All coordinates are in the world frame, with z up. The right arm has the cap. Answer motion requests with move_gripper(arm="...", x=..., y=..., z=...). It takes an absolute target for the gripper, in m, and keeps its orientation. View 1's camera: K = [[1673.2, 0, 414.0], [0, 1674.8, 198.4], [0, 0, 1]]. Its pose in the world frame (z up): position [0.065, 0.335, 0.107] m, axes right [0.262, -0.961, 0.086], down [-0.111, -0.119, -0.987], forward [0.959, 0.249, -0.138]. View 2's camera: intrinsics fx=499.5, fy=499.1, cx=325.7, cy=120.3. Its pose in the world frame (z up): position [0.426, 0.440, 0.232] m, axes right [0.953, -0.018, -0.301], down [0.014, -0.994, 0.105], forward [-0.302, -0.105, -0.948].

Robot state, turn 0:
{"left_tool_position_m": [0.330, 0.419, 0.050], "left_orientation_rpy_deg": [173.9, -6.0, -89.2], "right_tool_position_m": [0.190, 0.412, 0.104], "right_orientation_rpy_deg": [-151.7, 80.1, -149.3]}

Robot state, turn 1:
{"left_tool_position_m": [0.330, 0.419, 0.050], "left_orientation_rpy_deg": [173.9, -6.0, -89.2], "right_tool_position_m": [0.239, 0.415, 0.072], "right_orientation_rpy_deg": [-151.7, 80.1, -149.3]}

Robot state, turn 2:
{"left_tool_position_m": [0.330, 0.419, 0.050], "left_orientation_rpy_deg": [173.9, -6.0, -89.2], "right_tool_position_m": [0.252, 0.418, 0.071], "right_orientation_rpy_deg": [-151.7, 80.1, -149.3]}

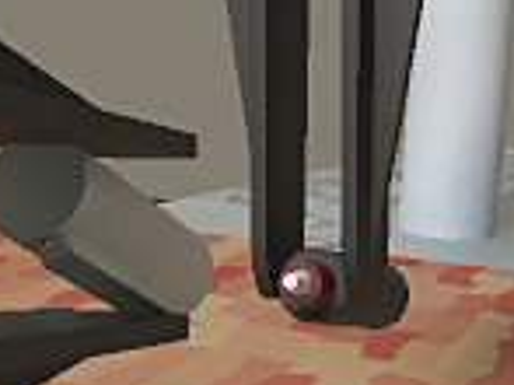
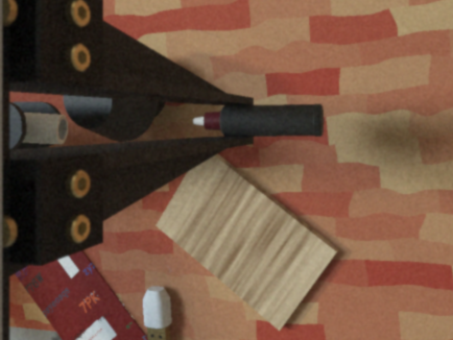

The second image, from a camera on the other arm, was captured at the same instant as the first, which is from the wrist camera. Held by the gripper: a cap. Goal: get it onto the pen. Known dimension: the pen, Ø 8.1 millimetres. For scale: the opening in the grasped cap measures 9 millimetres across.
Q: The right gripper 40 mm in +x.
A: move_gripper(arm="right", x=0.292, y=0.418, z=0.071)

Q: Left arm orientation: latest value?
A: [173.9, -6.0, -89.2]

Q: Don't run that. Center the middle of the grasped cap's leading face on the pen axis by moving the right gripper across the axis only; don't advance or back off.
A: move_gripper(arm="right", x=0.252, y=0.421, z=0.073)
